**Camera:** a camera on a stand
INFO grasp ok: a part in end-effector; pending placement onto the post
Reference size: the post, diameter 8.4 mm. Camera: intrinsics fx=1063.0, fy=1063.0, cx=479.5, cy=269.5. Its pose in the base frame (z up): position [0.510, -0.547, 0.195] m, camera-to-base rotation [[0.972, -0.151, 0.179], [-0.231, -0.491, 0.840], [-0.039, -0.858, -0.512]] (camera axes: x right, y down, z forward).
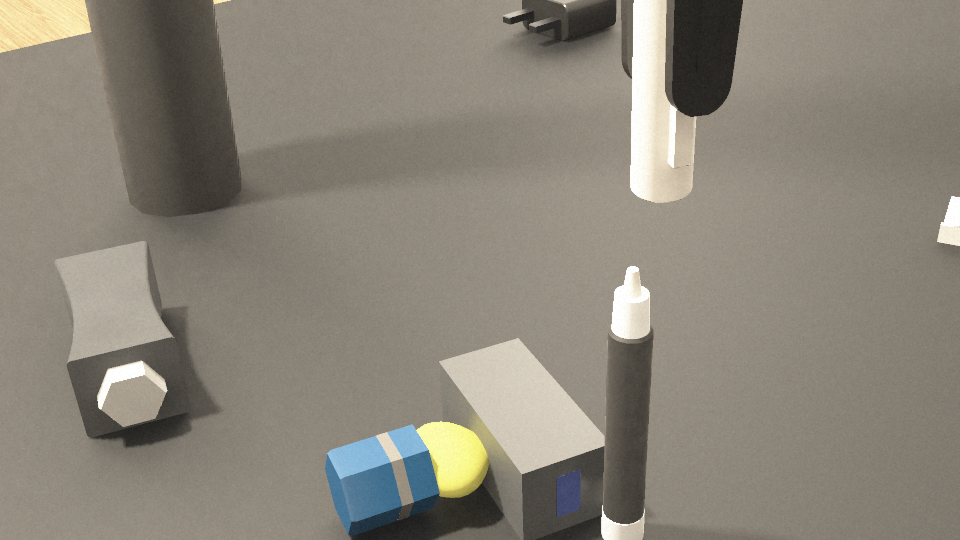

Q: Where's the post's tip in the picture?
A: (633, 269)
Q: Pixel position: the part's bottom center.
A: (661, 187)
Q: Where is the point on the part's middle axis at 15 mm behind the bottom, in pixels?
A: (663, 119)
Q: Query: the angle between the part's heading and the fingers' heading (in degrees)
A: 9°
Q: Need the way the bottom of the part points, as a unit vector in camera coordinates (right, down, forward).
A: [0.07, 0.81, 0.59]
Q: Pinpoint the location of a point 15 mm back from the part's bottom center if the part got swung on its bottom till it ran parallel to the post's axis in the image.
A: (665, 115)
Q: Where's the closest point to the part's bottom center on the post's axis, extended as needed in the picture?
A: (636, 171)
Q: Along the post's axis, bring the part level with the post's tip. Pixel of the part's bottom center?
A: (655, 286)
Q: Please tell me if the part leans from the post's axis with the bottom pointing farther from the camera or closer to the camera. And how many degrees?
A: Farther, 5°
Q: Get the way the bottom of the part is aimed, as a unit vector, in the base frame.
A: [0.05, 0.08, -1.00]
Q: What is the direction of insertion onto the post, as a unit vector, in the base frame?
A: [0.00, 0.00, -1.00]
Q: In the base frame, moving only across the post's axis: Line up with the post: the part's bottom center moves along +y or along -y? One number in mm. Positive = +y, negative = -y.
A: 8.0
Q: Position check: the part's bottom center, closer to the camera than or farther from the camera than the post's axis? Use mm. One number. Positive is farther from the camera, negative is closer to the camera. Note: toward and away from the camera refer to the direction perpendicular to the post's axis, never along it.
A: -6.6
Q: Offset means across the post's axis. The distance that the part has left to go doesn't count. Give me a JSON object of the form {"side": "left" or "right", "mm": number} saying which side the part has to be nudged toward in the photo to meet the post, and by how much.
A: {"side": "left", "mm": 4.9}
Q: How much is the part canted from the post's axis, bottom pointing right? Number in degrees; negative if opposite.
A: 1
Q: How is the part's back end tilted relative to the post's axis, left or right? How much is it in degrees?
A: Left, 1°
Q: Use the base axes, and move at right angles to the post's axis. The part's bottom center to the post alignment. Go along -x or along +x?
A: -x
